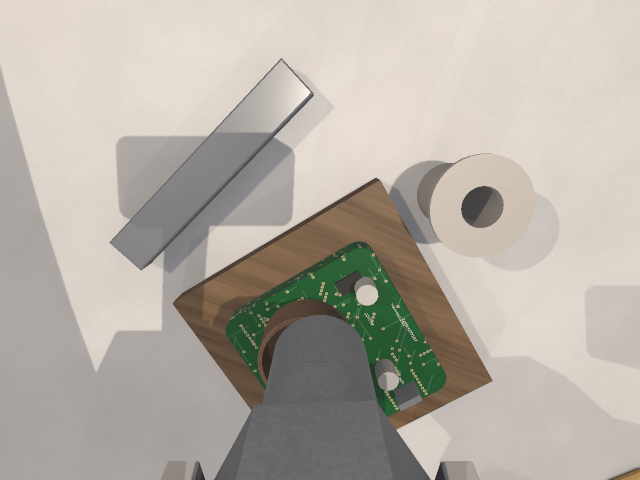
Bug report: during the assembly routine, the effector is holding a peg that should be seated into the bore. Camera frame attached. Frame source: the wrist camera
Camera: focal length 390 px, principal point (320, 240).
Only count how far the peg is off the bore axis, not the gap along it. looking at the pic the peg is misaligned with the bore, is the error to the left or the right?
to the right

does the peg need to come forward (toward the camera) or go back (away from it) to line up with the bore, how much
back, 5.6 mm
